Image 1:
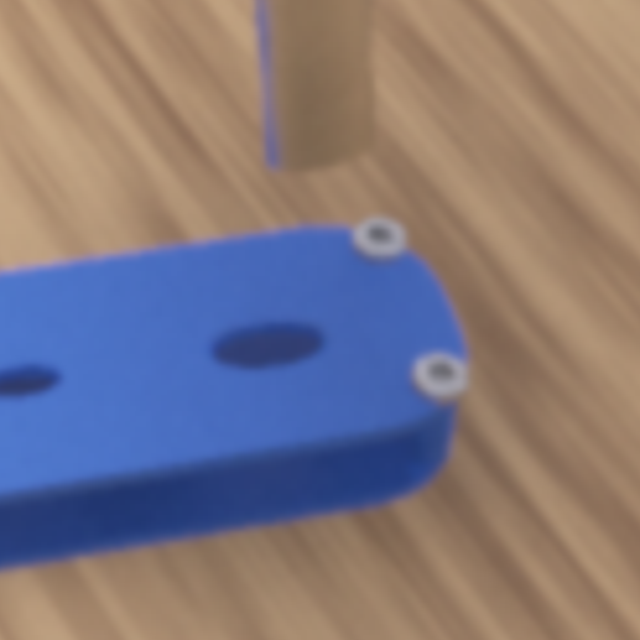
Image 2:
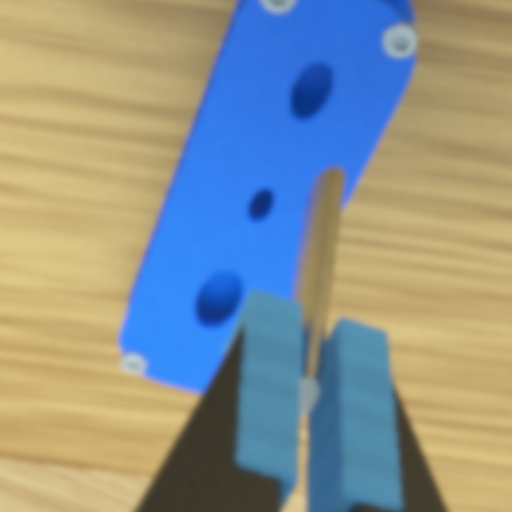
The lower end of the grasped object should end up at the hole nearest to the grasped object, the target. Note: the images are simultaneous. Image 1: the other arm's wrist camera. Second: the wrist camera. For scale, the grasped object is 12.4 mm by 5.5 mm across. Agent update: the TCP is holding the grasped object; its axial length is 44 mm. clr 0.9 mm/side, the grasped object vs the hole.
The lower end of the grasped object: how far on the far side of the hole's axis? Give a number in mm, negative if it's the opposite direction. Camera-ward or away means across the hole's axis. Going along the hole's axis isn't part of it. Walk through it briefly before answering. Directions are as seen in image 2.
Image 2: tip at (325, 190), hole at (311, 93)
Image 1: tip at (320, 151), hole at (268, 342)
Let g be the gap along the axis, d the offset away from image 2's camera, and s the offset to the right in image 2
s ≈ 4.2 mm
In image 2 it looks 16.0 mm out along the axis: 0.54 g + 0.84 d - 0.01 s = 16.0
In image 1 it looks 21.3 mm out along the axis: 0.71 g - 0.42 d - 0.57 s = 21.3
Solving: g = 32.4 mm, d = -1.7 mm
Final answer: -1.7

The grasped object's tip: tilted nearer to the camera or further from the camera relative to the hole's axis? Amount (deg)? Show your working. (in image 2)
Tip at (325, 190)
30 mm back along its center line: (306, 325)
If it were straight, that would be at (316, 311)
The difference has a component of 15.4 px further from the camera
At about 4.66 px/mm, that's 15.4 / 4.66 = 3.3 mm
Its tail end leans asin(3.3 / 30) = 6° that way, so its tip points nearer to the camera
Final answer: Nearer, 6°

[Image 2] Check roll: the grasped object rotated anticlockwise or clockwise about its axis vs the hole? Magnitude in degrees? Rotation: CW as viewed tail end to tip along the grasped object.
Clockwise, 1°

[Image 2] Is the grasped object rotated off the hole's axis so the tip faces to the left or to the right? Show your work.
Tip at (325, 190)
30 mm back along its center line: (306, 325)
If it were straight, that would be at (316, 311)
The difference has a component of 8.9 px to the left
At about 6.53 px/mm, that's 8.9 / 6.53 = 1.4 mm
Its tail end leans asin(1.4 / 30) = 3° that way, so its tip points to the right
Final answer: Right
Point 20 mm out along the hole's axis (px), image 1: (279, 217)
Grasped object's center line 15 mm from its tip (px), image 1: (315, 44)
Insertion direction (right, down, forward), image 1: [-0.06, 0.63, 0.77]
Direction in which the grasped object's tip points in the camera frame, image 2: [0.10, -0.75, 0.66]
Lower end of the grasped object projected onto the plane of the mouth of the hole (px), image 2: (333, 88)
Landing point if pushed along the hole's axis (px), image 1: (299, 359)

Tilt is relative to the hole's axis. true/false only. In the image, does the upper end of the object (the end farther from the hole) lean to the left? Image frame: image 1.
true

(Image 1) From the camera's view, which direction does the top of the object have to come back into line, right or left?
Right
